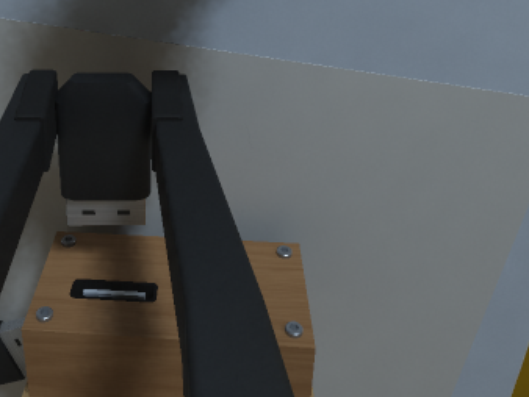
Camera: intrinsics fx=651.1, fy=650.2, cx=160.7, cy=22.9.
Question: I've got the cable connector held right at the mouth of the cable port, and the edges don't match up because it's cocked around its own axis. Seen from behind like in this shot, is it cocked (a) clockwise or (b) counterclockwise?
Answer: b
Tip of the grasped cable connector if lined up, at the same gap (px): (111, 238)
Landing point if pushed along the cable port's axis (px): (109, 270)
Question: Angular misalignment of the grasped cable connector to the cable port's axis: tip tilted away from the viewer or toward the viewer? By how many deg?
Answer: Away, 4°
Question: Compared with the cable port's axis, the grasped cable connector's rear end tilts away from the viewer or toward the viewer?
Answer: Toward
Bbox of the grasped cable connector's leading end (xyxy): [67, 213, 145, 226]
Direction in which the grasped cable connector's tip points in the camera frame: [-0.01, 0.90, 0.43]
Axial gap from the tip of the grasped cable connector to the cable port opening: 20.1 mm
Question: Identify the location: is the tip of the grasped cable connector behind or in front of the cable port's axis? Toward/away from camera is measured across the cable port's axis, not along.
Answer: Behind
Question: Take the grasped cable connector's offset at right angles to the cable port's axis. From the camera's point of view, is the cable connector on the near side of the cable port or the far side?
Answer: The far side.
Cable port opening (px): (114, 290)
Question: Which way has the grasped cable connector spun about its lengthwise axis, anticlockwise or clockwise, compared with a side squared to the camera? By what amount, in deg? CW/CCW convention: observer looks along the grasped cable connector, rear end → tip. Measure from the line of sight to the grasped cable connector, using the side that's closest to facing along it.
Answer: Clockwise, 5°
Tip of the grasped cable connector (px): (107, 219)
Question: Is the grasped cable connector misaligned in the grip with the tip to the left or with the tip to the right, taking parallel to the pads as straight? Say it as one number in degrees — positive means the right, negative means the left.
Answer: 0
